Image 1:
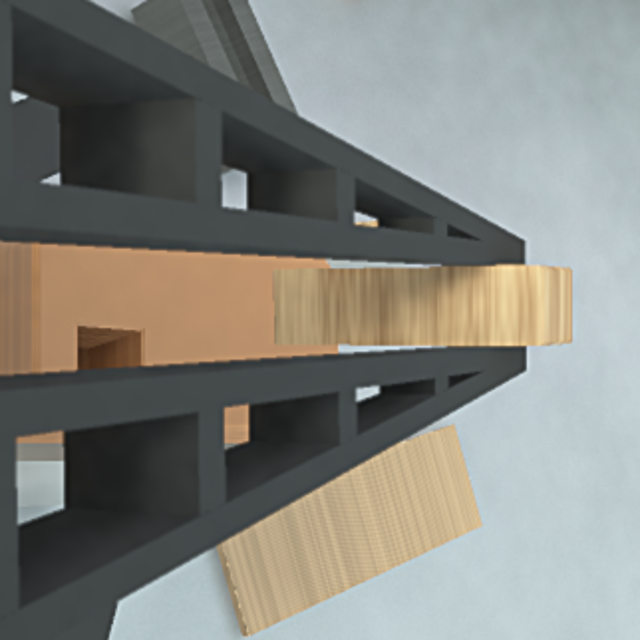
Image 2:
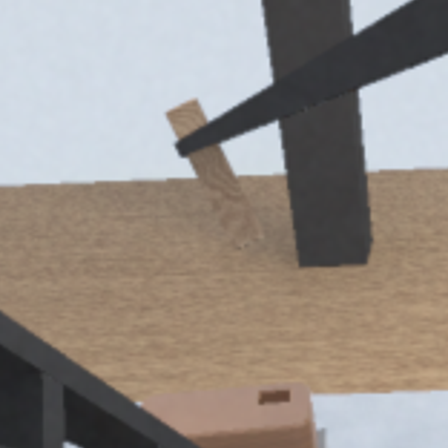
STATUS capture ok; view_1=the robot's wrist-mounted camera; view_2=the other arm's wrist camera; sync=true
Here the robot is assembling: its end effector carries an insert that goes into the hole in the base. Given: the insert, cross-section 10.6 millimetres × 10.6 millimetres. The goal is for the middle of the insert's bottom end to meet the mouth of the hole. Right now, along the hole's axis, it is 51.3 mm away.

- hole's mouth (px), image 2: (274, 396)
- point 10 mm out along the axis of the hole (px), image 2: (269, 368)
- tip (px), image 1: (294, 306)
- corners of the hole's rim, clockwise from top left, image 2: (259, 391), (290, 388), (289, 401), (258, 404)

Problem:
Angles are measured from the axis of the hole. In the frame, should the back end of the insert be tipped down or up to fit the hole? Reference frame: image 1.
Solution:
up

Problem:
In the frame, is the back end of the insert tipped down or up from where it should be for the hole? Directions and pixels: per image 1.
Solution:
down

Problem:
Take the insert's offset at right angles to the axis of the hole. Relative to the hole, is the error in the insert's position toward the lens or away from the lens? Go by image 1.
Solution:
Toward the lens

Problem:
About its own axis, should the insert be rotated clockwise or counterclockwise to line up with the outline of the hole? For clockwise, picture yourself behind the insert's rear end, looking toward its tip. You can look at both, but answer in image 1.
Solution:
clockwise

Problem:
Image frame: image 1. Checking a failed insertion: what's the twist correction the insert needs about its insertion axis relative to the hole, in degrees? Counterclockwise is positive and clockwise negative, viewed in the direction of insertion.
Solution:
-8°

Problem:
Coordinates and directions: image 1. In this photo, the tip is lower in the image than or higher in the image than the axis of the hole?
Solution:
lower
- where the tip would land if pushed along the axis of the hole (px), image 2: (275, 394)
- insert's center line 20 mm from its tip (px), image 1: (418, 306)

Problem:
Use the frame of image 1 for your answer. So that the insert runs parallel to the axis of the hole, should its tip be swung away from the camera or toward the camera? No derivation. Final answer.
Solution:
away

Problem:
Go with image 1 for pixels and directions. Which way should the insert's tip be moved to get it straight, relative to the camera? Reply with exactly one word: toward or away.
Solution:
away
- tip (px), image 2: (249, 242)
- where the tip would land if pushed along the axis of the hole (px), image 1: (109, 365)
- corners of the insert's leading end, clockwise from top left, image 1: (273, 273), (314, 274), (314, 339), (274, 341)
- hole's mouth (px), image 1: (111, 359)
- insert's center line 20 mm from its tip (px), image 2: (217, 178)
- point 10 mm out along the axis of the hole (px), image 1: (143, 348)
